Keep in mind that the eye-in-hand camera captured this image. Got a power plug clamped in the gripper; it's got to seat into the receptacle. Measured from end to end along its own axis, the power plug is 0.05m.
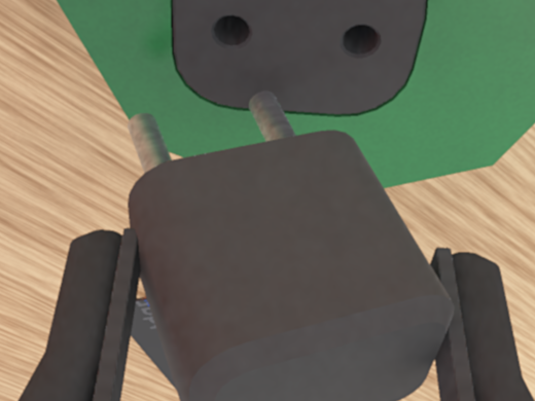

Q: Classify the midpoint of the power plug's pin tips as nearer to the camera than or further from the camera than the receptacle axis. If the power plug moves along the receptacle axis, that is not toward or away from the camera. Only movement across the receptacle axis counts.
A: Further
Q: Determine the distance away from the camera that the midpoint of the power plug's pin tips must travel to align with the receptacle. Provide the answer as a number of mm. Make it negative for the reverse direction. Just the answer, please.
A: -10.4
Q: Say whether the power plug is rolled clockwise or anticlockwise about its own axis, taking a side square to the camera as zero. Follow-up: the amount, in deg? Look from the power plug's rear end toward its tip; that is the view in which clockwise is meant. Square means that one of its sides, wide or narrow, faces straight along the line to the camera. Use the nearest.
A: Clockwise, 19°
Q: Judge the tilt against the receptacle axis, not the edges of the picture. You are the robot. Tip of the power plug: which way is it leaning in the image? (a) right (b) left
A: b
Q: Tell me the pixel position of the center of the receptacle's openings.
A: (296, 36)
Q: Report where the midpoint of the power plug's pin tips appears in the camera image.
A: (202, 111)
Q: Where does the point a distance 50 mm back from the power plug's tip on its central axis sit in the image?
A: (327, 387)
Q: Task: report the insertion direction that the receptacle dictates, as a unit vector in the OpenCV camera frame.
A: [0.02, -0.77, 0.64]
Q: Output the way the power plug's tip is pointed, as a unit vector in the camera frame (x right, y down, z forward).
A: [-0.34, -0.74, 0.58]
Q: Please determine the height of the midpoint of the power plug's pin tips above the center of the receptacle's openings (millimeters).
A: 5.7 mm
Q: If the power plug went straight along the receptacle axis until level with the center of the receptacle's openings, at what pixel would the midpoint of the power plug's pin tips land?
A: (204, 87)
